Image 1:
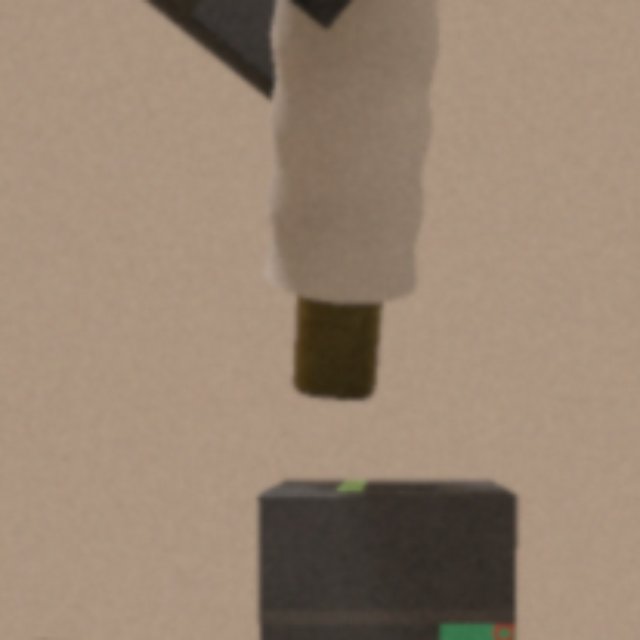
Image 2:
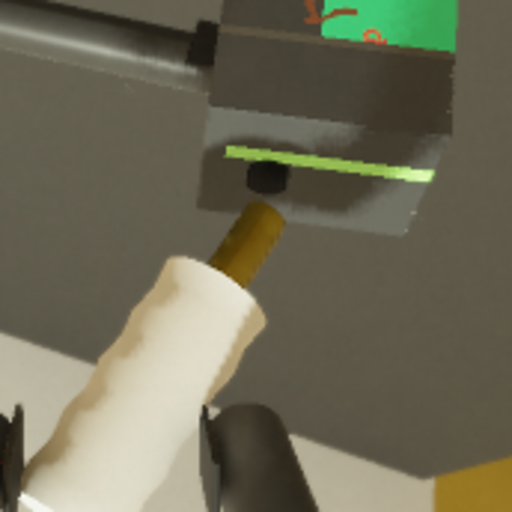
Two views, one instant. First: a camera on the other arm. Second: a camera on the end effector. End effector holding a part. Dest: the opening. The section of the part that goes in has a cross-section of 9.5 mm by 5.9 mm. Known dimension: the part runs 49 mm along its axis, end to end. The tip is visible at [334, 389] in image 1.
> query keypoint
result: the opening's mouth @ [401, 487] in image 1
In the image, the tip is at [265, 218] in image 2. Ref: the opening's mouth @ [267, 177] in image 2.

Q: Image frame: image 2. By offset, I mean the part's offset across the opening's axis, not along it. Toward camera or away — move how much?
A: 7.7 mm away from the camera.

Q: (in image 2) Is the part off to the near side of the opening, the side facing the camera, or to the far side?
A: near
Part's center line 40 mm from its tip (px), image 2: [101, 463]
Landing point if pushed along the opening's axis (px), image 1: [334, 487]
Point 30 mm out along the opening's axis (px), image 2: [245, 368]
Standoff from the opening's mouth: 0.0111 m
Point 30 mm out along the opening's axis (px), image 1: [401, 219]

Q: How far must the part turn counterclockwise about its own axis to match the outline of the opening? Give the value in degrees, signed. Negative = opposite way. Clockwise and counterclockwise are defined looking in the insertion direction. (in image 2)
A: 2.5
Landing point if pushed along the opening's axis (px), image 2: [273, 149]

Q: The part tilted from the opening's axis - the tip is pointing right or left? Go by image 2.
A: Right
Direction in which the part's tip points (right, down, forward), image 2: [0.56, -0.78, 0.28]
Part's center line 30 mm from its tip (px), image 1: [351, 114]

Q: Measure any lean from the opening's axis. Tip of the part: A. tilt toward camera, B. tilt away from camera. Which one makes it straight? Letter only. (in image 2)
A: B

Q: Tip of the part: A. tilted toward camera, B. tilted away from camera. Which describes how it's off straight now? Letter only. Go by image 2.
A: A

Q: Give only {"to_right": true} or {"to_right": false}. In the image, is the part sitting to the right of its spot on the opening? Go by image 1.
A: {"to_right": false}
